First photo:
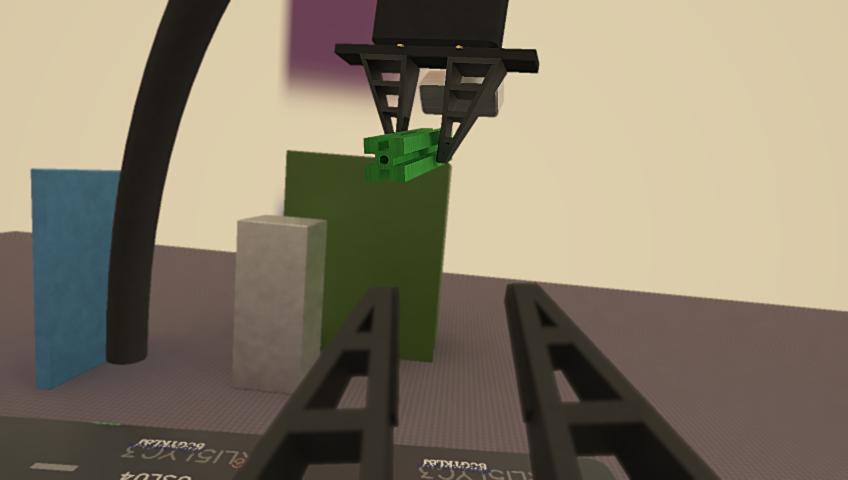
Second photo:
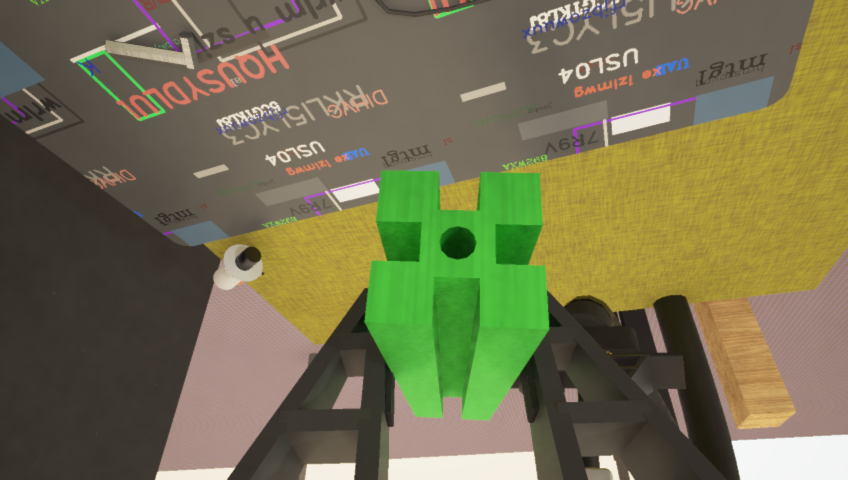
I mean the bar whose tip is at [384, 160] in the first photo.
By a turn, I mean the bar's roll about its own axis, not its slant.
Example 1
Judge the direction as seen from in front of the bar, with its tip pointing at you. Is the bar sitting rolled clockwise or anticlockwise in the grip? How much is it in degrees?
Anticlockwise, 4.6°

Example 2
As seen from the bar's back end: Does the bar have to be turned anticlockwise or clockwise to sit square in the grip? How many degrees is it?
Anticlockwise, 4.6°
